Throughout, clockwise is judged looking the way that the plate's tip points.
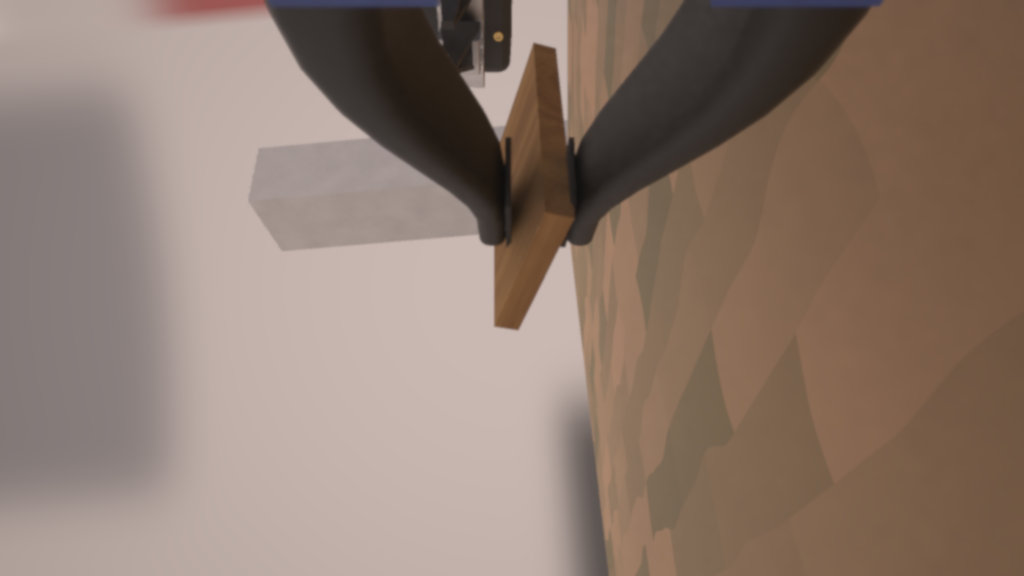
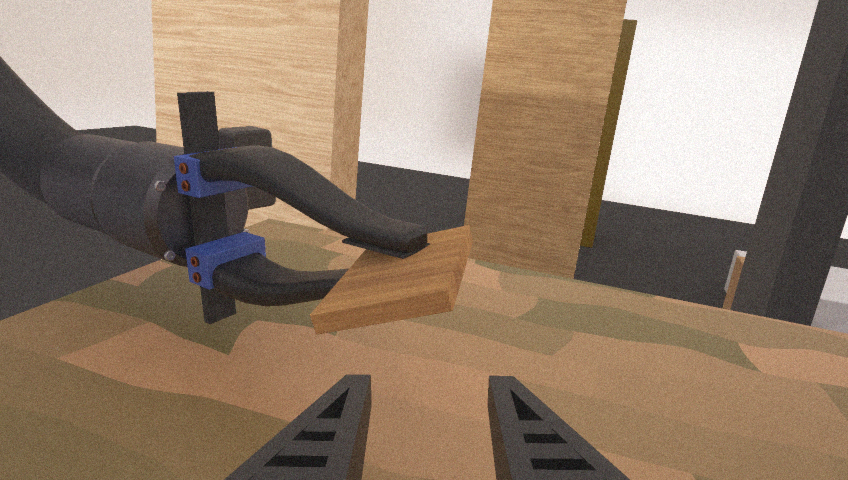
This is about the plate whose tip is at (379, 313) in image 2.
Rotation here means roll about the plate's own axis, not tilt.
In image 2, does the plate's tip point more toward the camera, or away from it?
Toward
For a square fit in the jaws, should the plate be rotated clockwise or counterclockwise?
Counterclockwise
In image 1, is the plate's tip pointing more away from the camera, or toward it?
Away
